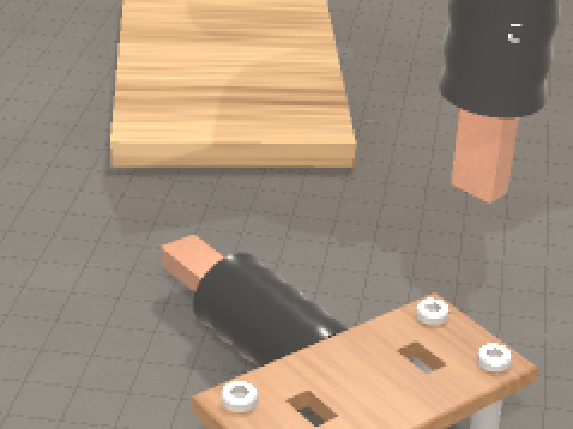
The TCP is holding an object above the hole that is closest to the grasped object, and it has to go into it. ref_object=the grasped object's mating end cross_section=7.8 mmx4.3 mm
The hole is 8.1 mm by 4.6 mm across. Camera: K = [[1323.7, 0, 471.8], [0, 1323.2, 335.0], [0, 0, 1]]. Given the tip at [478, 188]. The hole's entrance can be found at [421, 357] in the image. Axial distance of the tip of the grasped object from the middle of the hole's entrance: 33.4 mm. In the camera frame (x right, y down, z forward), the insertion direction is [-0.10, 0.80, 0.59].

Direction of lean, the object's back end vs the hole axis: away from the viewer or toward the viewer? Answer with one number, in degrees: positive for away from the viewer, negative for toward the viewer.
-2
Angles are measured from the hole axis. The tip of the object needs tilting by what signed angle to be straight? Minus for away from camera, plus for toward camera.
+2°
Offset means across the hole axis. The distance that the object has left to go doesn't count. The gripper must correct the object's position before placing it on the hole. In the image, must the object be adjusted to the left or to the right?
To the left
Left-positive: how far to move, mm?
6.3 mm
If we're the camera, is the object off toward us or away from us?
away from us
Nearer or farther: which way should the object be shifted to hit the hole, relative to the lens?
Nearer
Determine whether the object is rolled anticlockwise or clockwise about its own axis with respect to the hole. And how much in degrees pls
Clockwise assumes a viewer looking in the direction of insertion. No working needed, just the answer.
12° anticlockwise
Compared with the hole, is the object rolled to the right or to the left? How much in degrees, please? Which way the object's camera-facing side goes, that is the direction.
12° right
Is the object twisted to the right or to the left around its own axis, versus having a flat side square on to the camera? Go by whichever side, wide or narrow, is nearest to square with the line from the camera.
left
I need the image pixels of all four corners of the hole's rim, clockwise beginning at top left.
[395, 350], [416, 340], [447, 364], [426, 374]
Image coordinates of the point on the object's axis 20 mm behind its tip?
[494, 74]
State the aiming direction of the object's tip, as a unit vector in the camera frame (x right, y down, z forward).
[-0.11, 0.77, 0.62]
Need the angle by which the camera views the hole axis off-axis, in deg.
52
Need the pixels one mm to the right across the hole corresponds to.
5.9
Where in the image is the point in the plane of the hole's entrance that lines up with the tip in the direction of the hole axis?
[458, 356]
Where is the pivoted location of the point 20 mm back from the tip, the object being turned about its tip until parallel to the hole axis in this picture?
[493, 72]
